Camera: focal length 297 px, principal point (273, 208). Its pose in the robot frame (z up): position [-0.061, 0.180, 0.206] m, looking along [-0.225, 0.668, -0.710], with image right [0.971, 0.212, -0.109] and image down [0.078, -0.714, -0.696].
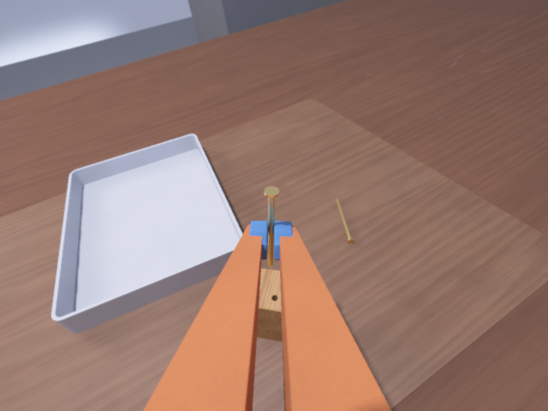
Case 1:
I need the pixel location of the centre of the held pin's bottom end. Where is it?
(270, 267)
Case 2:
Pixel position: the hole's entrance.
(274, 298)
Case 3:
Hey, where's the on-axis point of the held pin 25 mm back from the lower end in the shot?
(271, 237)
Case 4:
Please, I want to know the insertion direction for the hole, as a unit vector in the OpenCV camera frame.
[0.11, 0.70, 0.71]
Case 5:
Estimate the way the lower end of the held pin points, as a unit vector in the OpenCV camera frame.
[-0.02, 0.71, 0.70]
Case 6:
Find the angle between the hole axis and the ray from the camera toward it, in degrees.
28 degrees
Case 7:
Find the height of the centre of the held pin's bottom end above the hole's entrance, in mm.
24.7 mm
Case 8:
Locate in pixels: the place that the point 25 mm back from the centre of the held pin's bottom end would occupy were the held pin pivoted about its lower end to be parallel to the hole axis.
(264, 238)
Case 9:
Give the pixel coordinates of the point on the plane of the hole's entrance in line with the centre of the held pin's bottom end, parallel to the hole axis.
(275, 290)
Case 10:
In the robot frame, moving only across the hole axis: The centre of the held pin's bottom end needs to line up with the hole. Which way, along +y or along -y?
-y
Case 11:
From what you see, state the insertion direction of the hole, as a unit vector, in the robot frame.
[0.00, 0.00, -1.00]
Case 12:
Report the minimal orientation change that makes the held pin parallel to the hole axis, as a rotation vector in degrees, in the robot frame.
[3, -7, 0]
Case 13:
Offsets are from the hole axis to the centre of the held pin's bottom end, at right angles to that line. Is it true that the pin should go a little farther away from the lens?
No
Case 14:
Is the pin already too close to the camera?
No
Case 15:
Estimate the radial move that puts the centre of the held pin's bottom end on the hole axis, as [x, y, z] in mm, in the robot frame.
[0.6, -4.6, 0.0]
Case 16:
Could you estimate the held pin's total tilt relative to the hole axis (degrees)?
7 degrees
